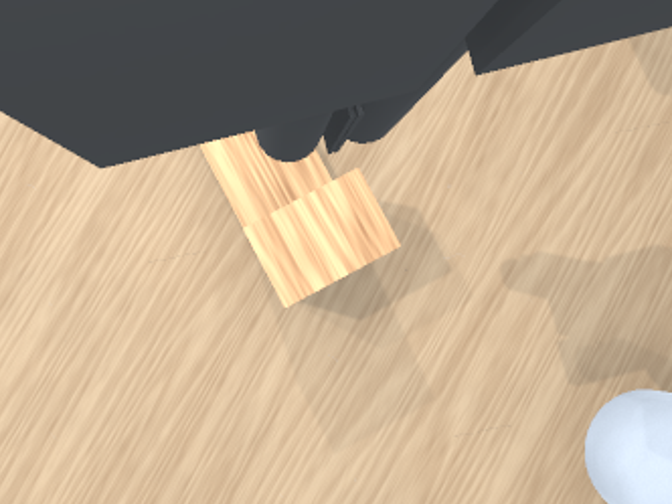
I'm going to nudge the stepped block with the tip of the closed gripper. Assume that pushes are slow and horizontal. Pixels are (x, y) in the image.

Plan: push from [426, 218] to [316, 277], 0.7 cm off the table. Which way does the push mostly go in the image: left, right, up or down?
left

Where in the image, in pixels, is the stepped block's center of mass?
[301, 221]

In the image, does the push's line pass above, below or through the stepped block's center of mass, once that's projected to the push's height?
Below it

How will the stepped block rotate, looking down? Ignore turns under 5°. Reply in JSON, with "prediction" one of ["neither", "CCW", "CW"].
{"prediction": "CW"}
